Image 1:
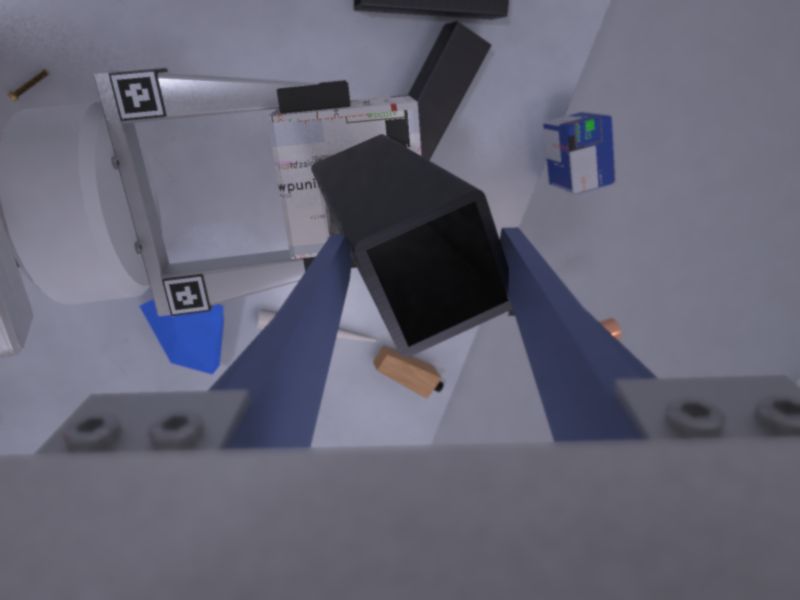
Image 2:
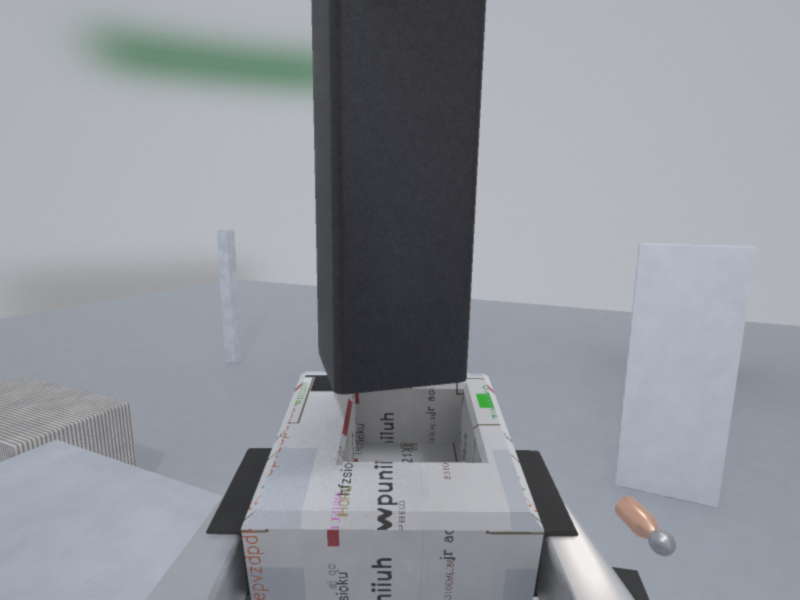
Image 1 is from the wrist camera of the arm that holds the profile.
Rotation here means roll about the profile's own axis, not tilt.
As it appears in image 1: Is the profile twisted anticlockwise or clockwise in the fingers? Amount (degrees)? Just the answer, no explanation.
Anticlockwise, 19°
